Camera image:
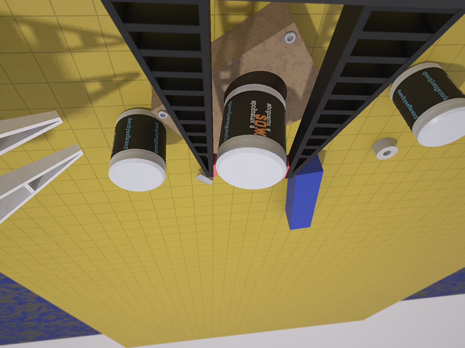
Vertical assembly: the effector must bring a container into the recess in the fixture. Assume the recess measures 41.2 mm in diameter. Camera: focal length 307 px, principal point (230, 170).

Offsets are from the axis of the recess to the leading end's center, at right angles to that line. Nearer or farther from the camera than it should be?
farther
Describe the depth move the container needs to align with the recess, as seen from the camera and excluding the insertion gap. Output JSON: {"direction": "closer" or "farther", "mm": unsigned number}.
{"direction": "closer", "mm": 3}
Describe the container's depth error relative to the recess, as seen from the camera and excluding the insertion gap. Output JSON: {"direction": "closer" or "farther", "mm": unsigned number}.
{"direction": "farther", "mm": 3}
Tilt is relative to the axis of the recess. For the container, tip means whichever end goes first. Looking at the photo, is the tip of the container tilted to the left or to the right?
To the right.
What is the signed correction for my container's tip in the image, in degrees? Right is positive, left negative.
-12°
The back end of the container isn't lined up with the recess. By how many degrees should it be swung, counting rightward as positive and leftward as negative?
+12°
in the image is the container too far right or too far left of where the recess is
too far left
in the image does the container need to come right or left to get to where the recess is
right
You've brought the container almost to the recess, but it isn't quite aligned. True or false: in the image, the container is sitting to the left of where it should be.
True
